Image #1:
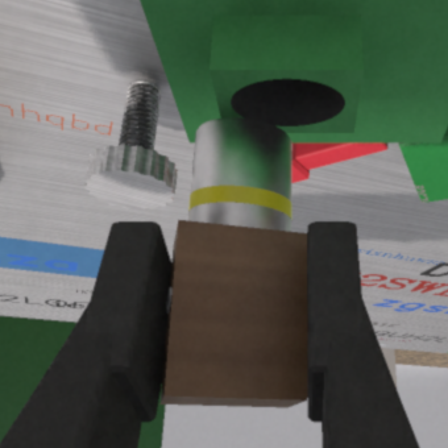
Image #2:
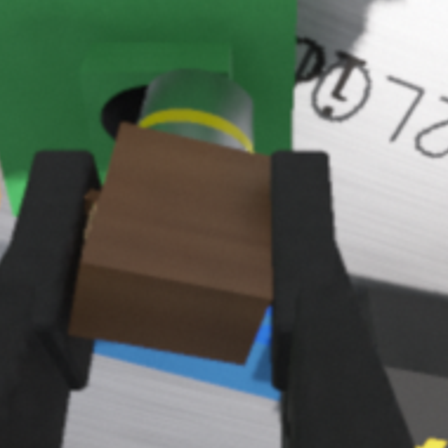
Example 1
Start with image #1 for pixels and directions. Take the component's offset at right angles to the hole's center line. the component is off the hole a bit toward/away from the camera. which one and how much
away, 5.5 mm
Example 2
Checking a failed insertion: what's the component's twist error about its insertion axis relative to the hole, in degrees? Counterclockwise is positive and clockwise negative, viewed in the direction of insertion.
-16°
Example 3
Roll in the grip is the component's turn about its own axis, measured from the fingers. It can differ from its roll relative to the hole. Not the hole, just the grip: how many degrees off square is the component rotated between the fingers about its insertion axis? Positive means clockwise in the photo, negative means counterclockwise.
16°
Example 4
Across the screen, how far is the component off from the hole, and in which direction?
6.5 mm to the left
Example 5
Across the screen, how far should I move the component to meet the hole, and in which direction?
6.5 mm to the right
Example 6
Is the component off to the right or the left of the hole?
It's off to the left.
